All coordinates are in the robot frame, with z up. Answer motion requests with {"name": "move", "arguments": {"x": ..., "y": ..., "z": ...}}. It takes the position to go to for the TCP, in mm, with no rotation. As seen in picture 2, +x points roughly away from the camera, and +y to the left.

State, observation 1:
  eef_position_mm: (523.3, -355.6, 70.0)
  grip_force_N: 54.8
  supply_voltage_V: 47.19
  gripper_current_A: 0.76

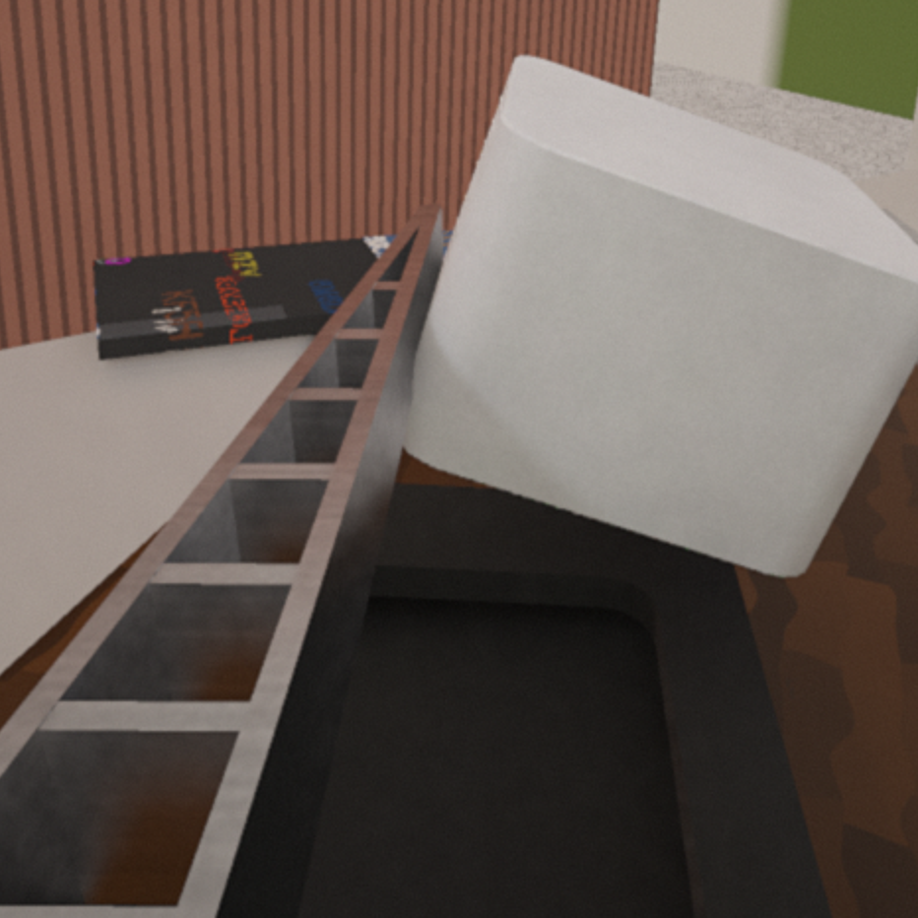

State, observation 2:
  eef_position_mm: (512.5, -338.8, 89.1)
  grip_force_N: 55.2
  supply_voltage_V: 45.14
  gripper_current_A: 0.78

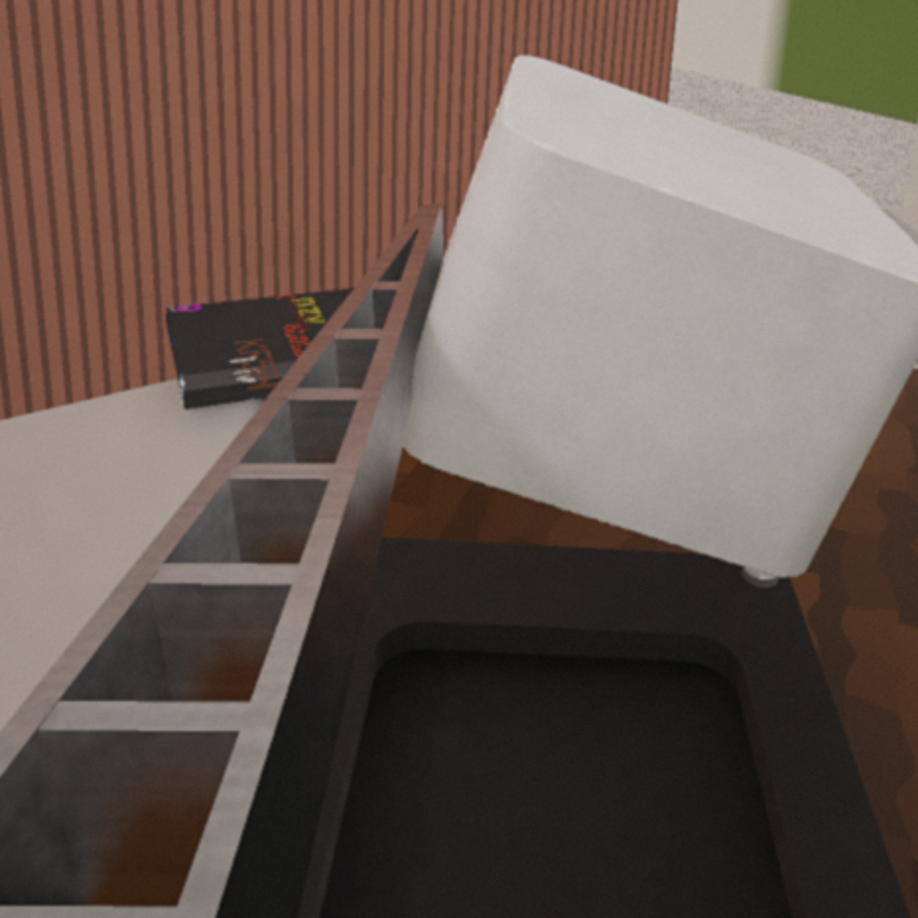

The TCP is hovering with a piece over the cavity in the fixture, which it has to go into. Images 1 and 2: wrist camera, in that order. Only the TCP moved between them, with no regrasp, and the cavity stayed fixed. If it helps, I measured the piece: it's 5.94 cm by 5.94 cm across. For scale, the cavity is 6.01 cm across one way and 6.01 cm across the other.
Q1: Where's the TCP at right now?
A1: (512.5, -338.8, 89.1)

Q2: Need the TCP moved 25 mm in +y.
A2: {"name": "move", "arguments": {"x": 512.5, "y": -313.8, "z": 89.1}}

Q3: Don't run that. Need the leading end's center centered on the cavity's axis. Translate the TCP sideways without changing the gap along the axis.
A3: {"name": "move", "arguments": {"x": 483.7, "y": -335.7, "z": 89.1}}

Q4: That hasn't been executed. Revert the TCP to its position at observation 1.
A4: {"name": "move", "arguments": {"x": 523.3, "y": -355.6, "z": 70.0}}
